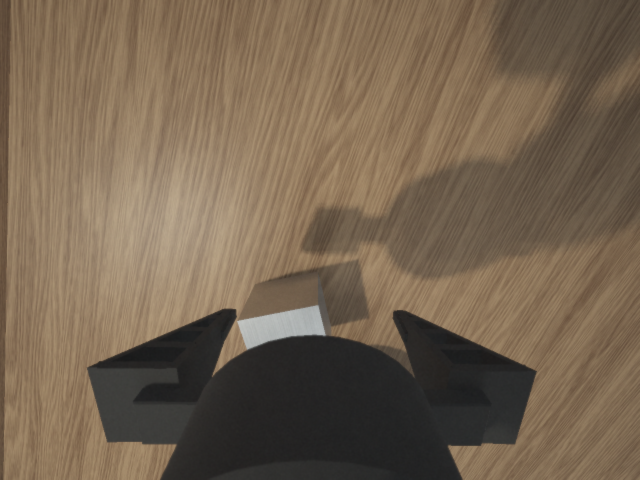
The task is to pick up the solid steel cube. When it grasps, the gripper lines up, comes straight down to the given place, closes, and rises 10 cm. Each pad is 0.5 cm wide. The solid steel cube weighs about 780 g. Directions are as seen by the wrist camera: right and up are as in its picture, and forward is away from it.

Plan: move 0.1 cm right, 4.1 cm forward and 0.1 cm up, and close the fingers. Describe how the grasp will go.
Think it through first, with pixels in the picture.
Open fingertips: (256, 295) and (377, 296)
Their height above the table: 2.1 cm
Way in: a finger hits the solid steel cube at (246, 320).
Answer: A finger hits the solid steel cube on the way in.

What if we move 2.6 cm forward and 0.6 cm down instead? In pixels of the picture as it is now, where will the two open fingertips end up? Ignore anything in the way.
(249, 310) and (381, 312)

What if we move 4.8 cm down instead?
(236, 408) and (392, 409)
